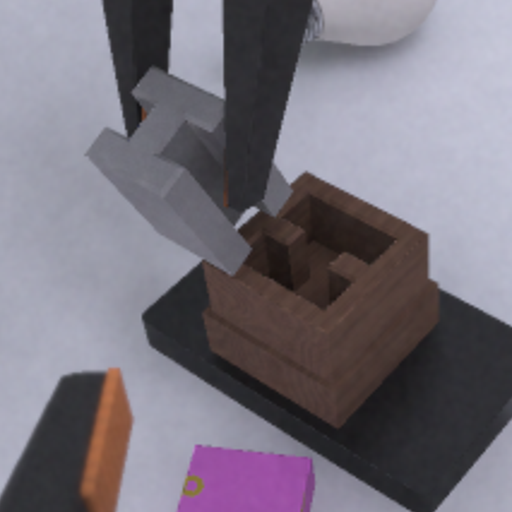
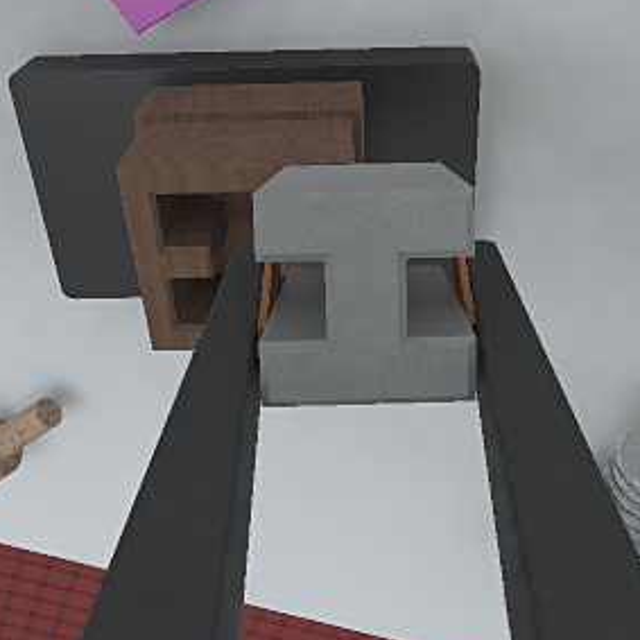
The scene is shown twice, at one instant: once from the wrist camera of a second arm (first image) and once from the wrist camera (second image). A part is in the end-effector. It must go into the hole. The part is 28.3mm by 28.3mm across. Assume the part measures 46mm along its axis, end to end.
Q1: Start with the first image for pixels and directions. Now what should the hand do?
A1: Tilt the part's rear end 16° right and 15° away from the camera, pivoting on its leading end. Move the part 23 mm right and 12 mm towards the camera. Then push it straight in.
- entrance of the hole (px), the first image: (315, 246)
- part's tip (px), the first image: (226, 214)
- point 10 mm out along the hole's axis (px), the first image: (313, 219)
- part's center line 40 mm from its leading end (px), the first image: (166, 140)
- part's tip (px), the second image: (364, 238)
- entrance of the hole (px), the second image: (244, 263)
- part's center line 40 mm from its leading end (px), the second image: (366, 289)
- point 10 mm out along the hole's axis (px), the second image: (237, 293)
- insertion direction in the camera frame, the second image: [0.00, -0.47, 0.88]
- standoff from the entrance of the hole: 5 mm
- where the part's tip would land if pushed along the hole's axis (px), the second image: (364, 224)
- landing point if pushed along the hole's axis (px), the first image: (228, 227)
